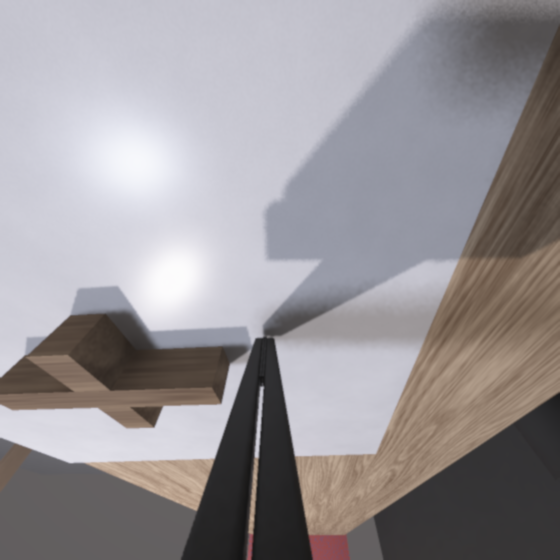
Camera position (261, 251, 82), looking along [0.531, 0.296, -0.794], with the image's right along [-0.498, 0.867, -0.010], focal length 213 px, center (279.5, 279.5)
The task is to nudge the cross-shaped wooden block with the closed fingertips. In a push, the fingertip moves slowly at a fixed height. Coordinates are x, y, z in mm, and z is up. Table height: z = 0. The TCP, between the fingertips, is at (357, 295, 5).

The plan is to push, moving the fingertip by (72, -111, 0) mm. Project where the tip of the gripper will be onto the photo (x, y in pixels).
(48, 346)

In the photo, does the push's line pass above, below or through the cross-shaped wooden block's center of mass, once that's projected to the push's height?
Above it

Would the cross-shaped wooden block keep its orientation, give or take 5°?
No

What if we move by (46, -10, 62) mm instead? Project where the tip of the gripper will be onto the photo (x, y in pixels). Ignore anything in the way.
(191, 504)

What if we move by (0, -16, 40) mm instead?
(226, 410)

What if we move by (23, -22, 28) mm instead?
(201, 399)

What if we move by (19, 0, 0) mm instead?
(251, 358)

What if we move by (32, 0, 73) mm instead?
(215, 540)
